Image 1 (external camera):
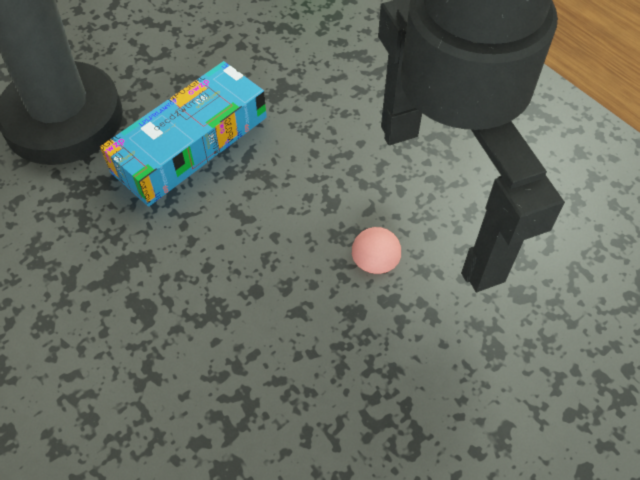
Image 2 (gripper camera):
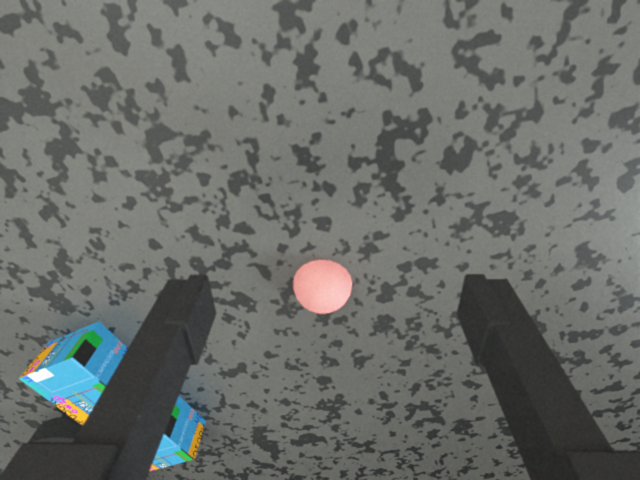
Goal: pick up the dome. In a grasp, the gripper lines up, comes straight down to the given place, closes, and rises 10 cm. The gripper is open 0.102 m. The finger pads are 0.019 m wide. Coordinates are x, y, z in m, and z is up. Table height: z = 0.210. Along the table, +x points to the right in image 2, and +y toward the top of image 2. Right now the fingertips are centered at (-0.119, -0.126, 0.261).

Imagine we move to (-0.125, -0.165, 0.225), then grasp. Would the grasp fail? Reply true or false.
true

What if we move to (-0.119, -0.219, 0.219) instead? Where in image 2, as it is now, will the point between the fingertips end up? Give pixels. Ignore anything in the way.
(331, 363)

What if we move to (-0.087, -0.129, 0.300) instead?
(434, 380)

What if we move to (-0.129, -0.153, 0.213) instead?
(316, 275)

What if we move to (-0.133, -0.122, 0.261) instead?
(302, 286)

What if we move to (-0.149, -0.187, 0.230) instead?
(280, 340)

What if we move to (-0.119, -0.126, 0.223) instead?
(334, 244)

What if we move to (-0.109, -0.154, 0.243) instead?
(354, 315)

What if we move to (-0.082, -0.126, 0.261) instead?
(427, 296)
